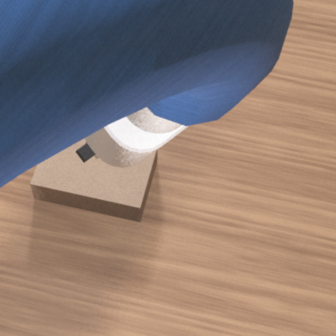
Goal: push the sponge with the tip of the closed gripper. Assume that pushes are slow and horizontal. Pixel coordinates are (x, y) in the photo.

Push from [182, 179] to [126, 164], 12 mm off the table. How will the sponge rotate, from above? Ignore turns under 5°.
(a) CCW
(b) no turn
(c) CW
a
